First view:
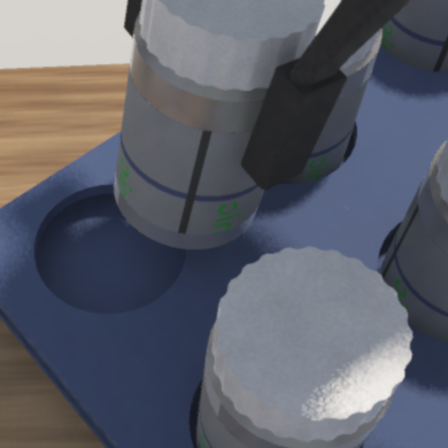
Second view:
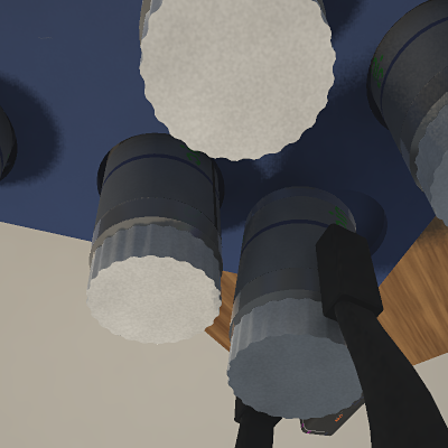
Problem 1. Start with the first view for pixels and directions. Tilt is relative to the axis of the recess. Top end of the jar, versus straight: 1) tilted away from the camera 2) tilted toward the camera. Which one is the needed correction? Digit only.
2
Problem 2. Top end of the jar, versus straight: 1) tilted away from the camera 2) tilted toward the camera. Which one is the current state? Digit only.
1
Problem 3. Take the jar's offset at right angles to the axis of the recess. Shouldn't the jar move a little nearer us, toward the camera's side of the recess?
Yes
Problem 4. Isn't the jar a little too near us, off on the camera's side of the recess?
No
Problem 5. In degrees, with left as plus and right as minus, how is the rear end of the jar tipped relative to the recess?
-7.7°
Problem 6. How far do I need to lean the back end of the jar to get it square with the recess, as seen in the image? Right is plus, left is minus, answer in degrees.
-7.7°
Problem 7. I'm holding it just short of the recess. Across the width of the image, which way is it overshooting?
To the right.
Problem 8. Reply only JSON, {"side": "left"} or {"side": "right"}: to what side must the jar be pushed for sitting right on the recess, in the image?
{"side": "left"}
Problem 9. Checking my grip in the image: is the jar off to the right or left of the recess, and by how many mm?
Right, 20.6 mm
